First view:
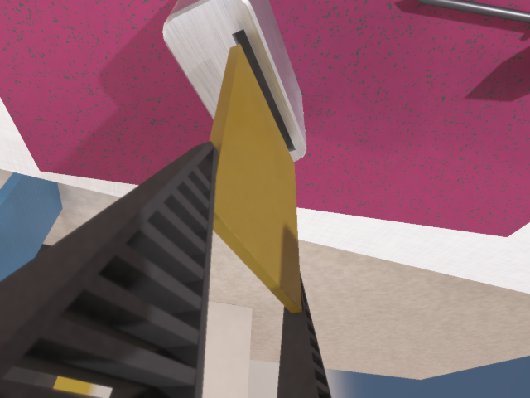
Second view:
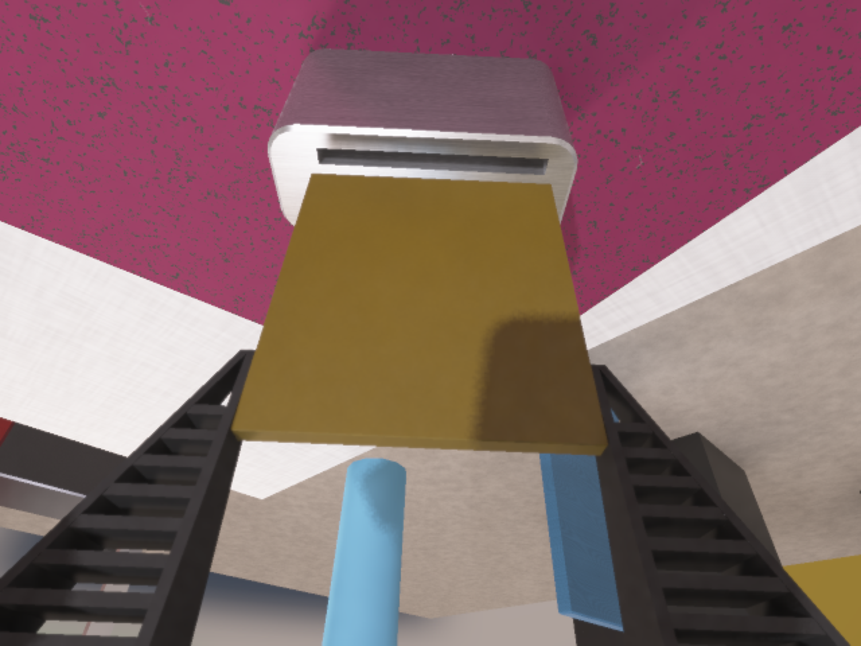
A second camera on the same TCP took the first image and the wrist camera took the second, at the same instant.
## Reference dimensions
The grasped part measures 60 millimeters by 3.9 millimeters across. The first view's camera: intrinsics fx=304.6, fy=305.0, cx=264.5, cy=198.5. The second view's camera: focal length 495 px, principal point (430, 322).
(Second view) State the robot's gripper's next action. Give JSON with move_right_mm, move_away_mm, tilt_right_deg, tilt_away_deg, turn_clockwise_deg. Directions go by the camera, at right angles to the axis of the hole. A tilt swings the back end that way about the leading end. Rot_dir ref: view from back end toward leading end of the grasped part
{"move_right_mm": 0.0, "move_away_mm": -0.3, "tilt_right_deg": 0, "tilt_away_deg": 0, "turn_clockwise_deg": 0}
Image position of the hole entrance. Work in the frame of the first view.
(268, 101)
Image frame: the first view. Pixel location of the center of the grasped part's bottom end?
(267, 114)
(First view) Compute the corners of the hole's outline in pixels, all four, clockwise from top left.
(231, 34), (243, 28), (295, 149), (286, 152)
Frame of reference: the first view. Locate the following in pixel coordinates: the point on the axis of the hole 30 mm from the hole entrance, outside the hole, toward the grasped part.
(267, 146)
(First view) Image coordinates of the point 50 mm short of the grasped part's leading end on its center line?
(263, 211)
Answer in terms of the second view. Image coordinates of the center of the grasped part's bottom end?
(431, 184)
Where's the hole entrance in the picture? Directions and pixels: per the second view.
(432, 161)
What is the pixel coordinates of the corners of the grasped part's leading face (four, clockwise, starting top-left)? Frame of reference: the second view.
(311, 172), (551, 183), (547, 196), (313, 185)
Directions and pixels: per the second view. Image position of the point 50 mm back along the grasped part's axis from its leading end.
(424, 340)
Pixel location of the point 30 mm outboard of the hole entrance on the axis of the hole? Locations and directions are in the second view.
(429, 235)
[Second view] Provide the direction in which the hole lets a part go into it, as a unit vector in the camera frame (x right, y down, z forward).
[0.03, -0.77, 0.64]
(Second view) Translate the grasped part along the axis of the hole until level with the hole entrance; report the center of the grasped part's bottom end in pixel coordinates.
(432, 162)
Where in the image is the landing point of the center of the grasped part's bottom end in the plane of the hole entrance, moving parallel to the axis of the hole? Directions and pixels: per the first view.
(267, 101)
